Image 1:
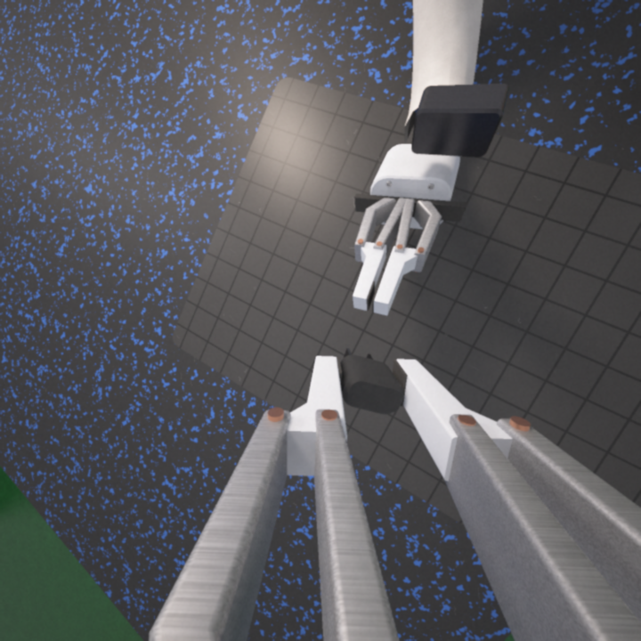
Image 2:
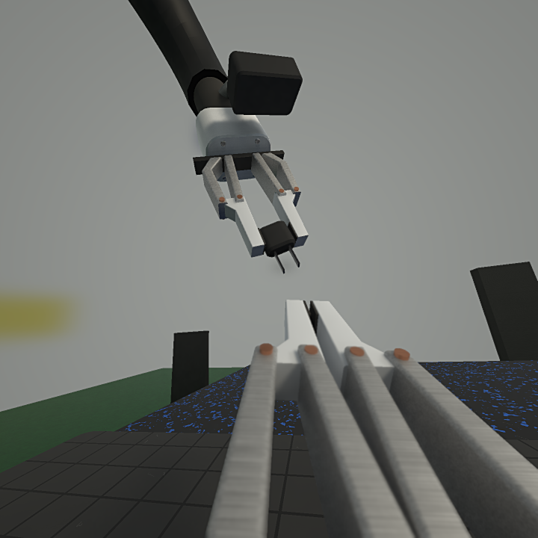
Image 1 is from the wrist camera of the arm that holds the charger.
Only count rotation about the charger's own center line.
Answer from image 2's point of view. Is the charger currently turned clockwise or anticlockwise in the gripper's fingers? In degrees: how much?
Anticlockwise, 14.8 deg
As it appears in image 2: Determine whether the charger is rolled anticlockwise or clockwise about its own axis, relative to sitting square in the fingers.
Anticlockwise
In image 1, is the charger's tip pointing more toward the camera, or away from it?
Away
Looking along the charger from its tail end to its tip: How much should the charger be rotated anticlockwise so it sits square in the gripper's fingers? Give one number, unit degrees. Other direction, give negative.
14.8
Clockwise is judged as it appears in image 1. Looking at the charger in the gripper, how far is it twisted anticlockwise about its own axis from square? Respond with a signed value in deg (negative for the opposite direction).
-14.8
